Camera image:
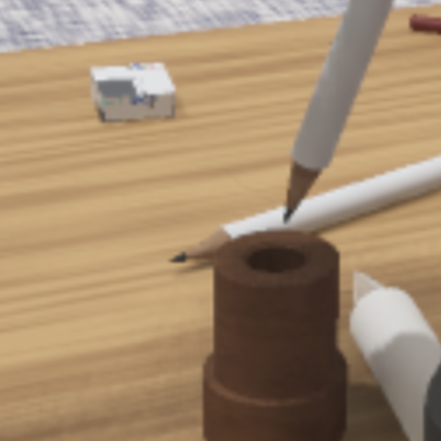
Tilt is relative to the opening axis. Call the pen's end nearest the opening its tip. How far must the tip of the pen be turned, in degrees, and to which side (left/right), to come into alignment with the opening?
18 degrees, right
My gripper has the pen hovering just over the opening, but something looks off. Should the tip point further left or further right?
Further right.
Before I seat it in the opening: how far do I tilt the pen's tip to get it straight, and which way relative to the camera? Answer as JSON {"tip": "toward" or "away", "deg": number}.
{"tip": "toward", "deg": 7}
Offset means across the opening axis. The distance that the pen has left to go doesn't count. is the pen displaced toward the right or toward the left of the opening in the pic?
toward the right
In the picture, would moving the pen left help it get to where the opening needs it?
Yes
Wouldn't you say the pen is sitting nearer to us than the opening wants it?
No
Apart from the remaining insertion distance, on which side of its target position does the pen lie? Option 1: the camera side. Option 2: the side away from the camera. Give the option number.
2
